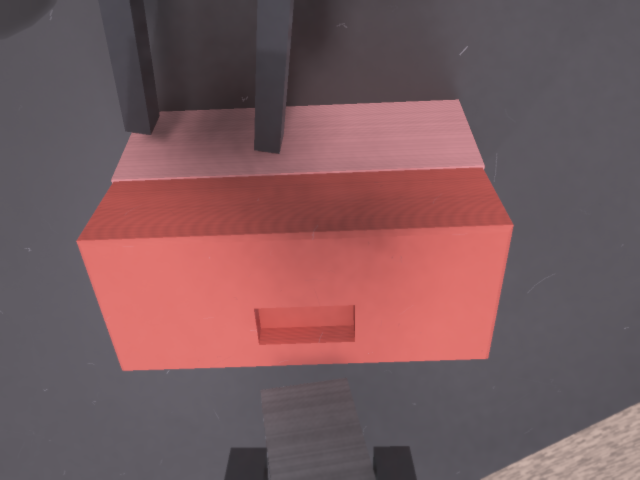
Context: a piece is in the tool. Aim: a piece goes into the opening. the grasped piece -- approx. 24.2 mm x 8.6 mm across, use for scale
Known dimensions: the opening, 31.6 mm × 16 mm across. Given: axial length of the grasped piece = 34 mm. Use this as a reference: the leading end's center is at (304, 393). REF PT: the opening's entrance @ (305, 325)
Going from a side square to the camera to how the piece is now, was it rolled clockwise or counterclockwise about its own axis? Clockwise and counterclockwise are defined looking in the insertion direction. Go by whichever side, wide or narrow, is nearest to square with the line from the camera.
Clockwise
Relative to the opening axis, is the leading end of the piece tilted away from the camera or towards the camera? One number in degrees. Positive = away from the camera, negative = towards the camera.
0.7
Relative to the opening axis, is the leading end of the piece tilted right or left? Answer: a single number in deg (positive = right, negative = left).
-9.8
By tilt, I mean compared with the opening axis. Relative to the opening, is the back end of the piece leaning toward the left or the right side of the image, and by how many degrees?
Toward the right side, 9.8 degrees
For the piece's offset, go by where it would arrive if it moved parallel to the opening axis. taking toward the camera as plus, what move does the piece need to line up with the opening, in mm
+1.1 mm
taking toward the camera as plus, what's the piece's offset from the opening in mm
-1.1 mm
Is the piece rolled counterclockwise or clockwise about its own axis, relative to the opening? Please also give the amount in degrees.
Clockwise, 2.0°
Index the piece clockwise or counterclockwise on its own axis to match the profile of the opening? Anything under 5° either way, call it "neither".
neither
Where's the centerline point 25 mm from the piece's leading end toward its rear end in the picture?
(320, 473)
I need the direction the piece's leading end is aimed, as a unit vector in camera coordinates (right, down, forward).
[-0.18, -0.55, 0.81]
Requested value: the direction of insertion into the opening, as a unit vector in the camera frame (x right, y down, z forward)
[-0.01, -0.57, 0.82]
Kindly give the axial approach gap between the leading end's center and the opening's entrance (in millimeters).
26.4 mm
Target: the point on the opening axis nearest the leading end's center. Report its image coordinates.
(304, 391)
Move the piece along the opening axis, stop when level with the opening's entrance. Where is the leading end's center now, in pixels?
(305, 328)
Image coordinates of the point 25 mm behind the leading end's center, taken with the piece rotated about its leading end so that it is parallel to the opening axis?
(302, 475)
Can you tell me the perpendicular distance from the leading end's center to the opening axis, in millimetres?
1.1 mm
